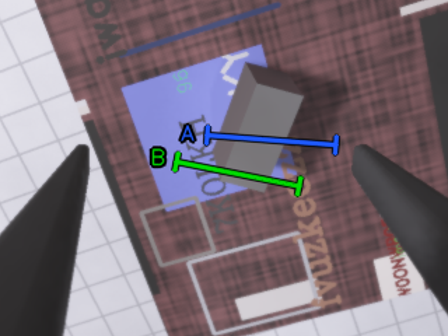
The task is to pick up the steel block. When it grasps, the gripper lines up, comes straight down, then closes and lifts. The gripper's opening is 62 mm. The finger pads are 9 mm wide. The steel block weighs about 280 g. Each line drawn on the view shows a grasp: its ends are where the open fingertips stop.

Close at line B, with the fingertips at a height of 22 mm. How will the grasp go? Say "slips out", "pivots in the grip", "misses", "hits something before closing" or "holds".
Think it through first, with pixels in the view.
Open fingertips: (176, 161) and (299, 186)
Way in: clear.
The fingers overlap it by 9 mm from their tips.
Width at the pads: 22 mm
Once gripped, the pads press on it head-on.
Weight: about 280 g
Center of mass: (254, 125), 24 mm horizontally from the middle of where it's gripped
The pads can hold that.
Answer: holds
